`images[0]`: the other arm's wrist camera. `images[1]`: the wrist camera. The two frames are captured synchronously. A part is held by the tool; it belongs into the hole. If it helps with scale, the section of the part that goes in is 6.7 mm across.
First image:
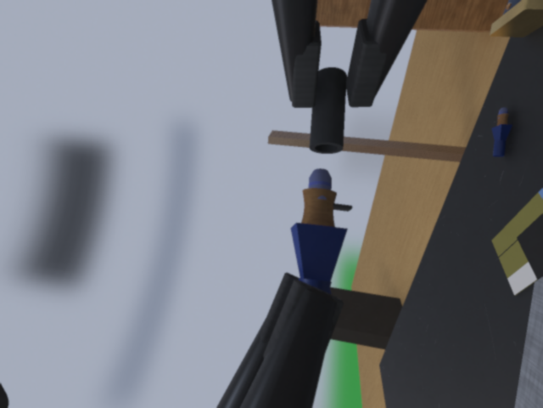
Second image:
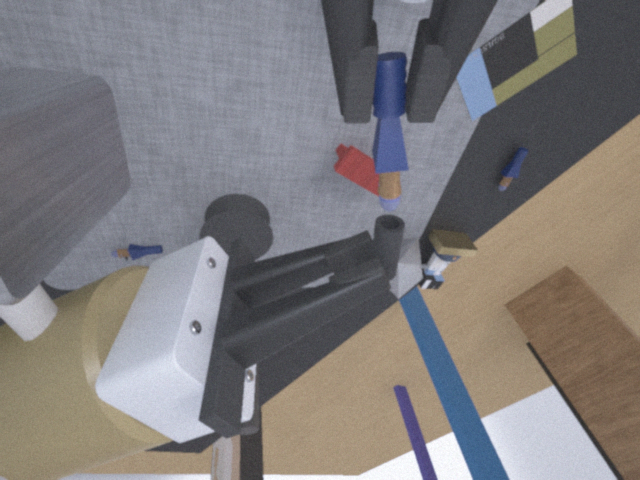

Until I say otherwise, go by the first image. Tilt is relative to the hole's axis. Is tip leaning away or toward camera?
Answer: away

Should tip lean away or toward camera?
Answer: toward

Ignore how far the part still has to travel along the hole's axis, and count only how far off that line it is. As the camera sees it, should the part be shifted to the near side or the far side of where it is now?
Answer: the far side
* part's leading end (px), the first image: (320, 171)
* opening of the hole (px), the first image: (326, 148)
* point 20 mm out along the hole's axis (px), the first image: (322, 212)
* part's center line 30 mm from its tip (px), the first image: (315, 274)
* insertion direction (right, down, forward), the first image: [0.09, -0.98, 0.15]
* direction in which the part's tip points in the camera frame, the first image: [0.10, -0.96, 0.27]
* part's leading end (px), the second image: (389, 207)
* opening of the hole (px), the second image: (389, 223)
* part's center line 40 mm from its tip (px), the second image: (388, 78)
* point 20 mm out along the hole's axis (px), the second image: (397, 171)
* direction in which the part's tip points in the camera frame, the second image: [0.15, 0.75, 0.64]
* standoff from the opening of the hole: 7.7 mm
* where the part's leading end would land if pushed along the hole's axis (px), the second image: (387, 225)
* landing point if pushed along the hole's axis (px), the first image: (322, 146)
